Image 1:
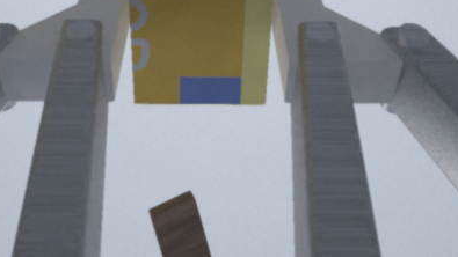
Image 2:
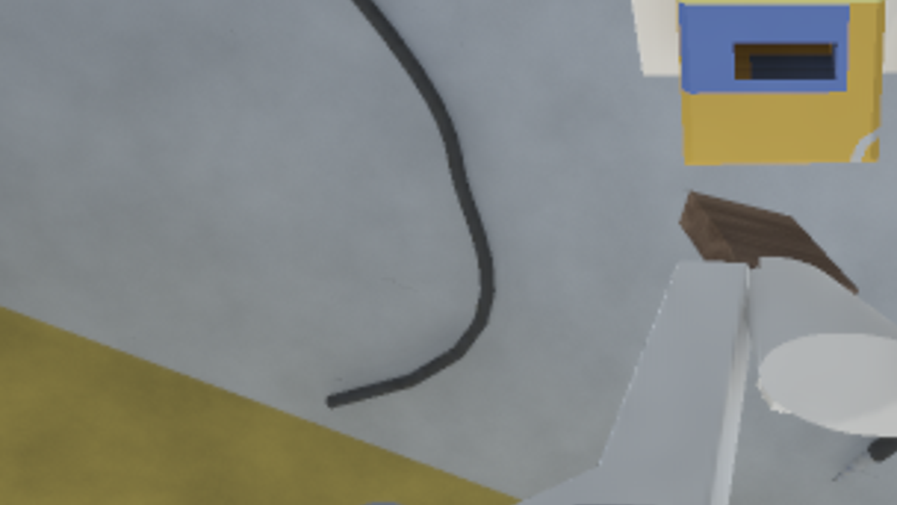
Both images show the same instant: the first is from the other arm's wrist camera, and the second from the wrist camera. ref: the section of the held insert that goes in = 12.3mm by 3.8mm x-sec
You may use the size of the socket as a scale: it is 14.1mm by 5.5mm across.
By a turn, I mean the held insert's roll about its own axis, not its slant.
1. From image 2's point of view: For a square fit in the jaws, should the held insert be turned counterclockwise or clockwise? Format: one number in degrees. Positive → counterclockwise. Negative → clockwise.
19.5
